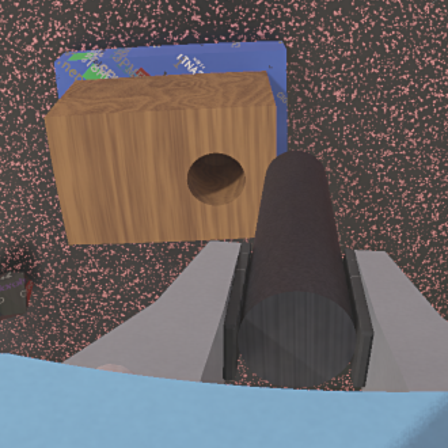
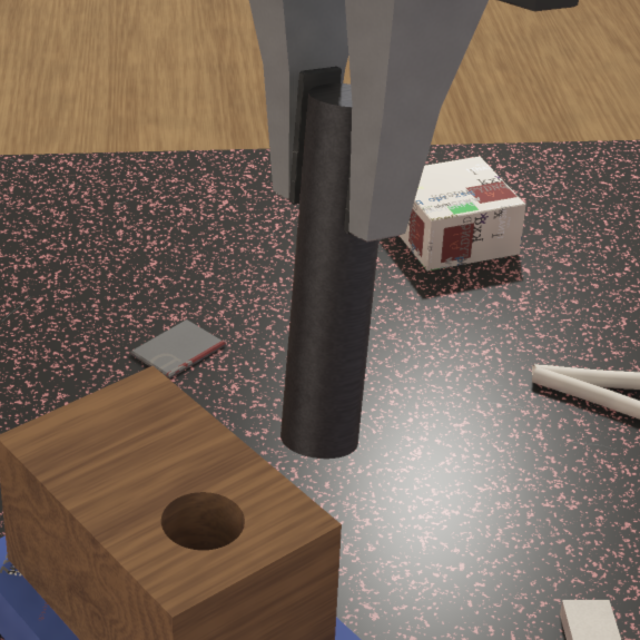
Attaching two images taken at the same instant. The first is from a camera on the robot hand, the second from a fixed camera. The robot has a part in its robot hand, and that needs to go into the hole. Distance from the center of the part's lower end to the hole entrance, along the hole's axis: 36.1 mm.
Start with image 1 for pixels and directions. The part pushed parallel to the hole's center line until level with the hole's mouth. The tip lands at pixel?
(283, 135)

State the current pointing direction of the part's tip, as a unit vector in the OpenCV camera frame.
[-0.01, -0.24, 0.97]

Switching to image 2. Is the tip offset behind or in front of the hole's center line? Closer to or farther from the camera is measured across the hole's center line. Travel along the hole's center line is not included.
in front

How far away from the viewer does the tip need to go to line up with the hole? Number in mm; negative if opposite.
9.0

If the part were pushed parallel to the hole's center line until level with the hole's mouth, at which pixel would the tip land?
(314, 549)

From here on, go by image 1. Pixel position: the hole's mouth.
(216, 179)

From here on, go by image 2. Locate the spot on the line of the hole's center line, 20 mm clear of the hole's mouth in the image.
(202, 461)

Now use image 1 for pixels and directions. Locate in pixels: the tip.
(295, 180)

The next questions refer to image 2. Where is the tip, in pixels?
(319, 439)

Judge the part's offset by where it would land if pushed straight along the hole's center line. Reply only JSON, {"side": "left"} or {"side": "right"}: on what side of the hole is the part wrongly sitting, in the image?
{"side": "right"}

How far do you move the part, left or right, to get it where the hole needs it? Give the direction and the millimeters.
28.7 mm left

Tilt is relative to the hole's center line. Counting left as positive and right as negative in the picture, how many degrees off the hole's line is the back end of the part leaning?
-3°

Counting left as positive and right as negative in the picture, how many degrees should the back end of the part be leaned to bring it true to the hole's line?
3°

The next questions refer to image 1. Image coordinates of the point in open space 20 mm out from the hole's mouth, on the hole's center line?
(215, 206)

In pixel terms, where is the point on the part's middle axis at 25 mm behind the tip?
(296, 208)

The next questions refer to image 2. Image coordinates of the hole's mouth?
(202, 520)

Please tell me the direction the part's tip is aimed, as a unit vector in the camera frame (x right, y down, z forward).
[-0.04, 0.94, 0.35]

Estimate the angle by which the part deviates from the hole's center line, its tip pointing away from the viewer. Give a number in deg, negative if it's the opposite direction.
-11

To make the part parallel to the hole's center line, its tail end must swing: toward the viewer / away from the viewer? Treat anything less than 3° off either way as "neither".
toward

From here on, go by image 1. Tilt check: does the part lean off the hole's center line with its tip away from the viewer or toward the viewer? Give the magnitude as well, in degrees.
10° away

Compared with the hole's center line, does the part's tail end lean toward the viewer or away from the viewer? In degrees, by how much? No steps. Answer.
10° toward
